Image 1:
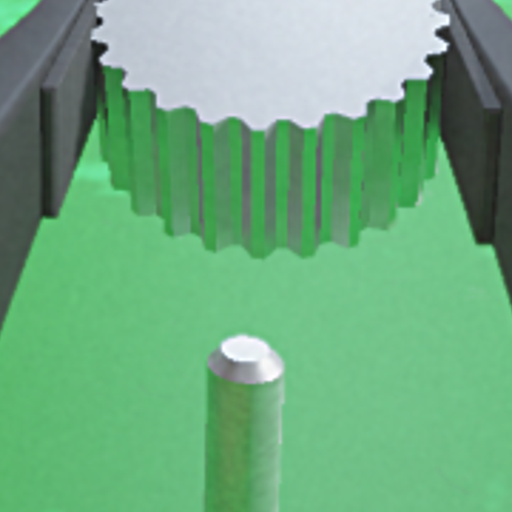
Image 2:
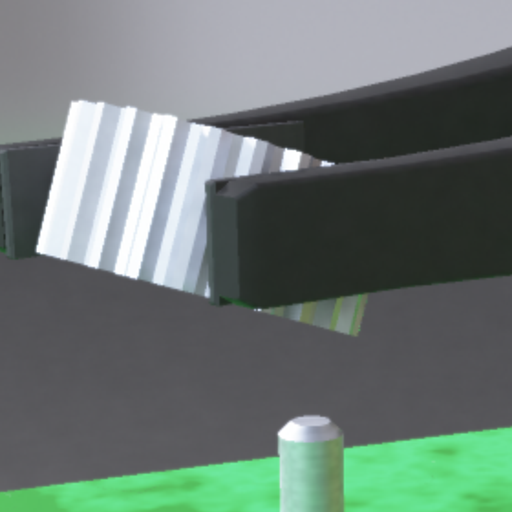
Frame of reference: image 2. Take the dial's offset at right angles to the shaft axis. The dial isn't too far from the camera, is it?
No, it isn't.

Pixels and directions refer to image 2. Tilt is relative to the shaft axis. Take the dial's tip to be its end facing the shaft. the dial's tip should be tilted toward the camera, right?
no

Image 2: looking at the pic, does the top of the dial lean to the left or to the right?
right

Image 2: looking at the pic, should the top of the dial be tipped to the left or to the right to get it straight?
left

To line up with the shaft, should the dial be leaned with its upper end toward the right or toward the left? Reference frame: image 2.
Its upper end should be leaned toward the left.

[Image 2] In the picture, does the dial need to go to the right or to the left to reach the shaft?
It needs to go to the right.

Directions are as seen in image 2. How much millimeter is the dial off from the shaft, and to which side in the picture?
11 mm to the left
